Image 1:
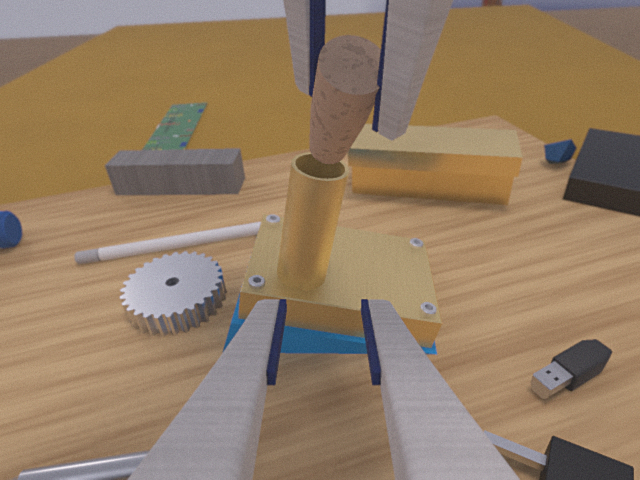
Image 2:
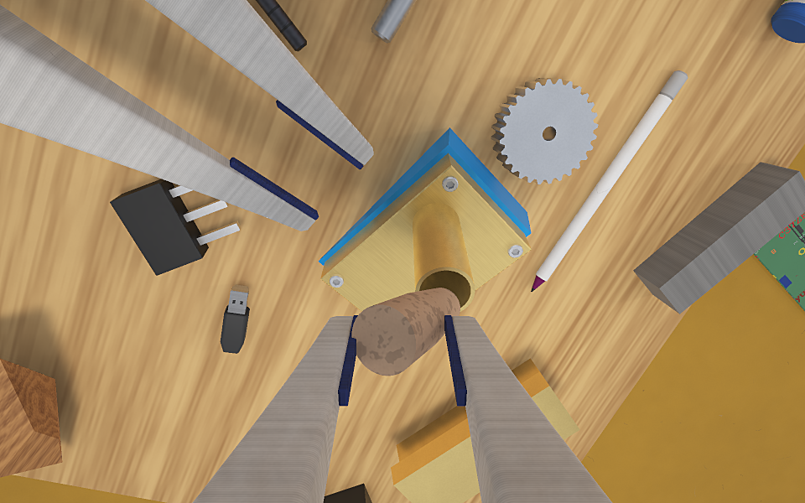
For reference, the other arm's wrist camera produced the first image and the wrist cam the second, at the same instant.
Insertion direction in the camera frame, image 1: [-0.16, 0.79, 0.59]
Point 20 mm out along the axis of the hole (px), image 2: [450, 329]
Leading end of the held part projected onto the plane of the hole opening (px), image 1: [324, 167]
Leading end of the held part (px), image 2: [441, 307]
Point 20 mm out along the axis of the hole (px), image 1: [329, 111]
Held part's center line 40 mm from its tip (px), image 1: [352, 69]
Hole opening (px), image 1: [320, 165]
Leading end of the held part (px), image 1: [328, 147]
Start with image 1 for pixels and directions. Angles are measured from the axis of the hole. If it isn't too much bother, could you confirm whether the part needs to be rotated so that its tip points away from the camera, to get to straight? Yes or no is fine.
No
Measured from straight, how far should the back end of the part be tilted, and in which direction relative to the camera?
34°, away from the camera
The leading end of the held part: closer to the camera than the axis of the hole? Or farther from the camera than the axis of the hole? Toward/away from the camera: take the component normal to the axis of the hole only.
Closer
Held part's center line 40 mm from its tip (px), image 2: [386, 338]
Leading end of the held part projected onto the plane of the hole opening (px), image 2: [439, 292]
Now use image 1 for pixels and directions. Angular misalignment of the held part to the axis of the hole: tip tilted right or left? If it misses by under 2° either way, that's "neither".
Left
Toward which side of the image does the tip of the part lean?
Left
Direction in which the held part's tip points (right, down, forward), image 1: [-0.15, 0.31, 0.94]
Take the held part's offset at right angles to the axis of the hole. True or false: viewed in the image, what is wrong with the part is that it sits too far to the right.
True
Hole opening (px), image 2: [445, 292]
